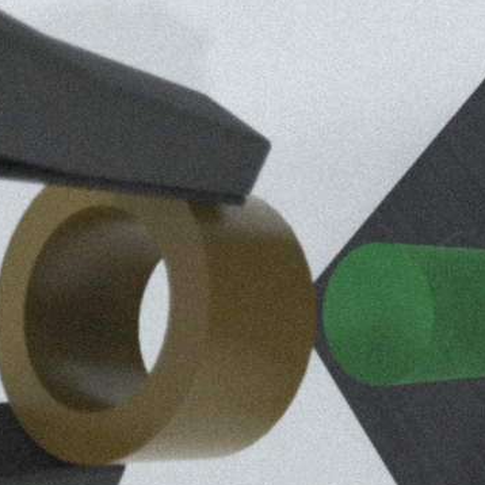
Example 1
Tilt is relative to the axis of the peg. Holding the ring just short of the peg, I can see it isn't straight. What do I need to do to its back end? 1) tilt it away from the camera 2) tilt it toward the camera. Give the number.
1

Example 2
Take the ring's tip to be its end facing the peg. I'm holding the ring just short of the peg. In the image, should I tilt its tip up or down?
Up

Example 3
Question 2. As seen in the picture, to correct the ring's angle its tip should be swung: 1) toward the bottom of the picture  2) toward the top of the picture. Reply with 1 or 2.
2

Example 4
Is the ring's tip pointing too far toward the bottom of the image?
Yes

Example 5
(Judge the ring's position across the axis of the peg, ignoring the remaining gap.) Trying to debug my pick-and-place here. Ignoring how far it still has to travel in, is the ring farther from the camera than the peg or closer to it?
Farther
